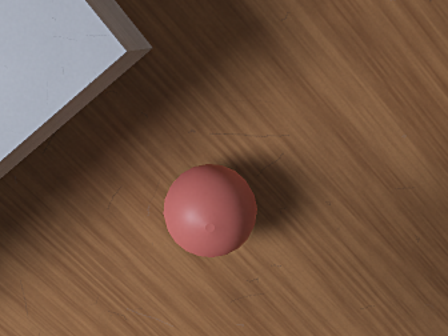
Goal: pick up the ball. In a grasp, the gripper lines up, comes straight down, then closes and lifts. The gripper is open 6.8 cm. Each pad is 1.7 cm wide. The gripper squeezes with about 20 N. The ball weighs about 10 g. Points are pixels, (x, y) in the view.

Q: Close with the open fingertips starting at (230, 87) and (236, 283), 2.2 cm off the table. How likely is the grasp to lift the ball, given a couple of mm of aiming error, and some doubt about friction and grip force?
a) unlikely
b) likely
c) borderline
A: c
